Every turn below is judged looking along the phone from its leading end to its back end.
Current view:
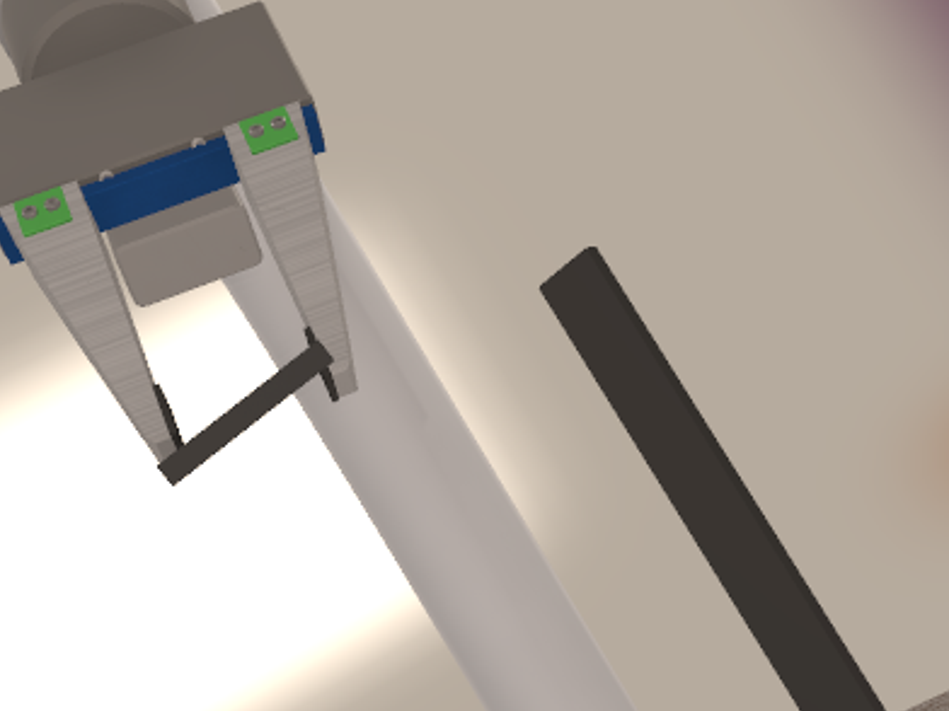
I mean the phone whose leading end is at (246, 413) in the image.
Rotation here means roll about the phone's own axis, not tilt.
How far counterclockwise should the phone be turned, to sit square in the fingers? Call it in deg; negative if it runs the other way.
-16.9
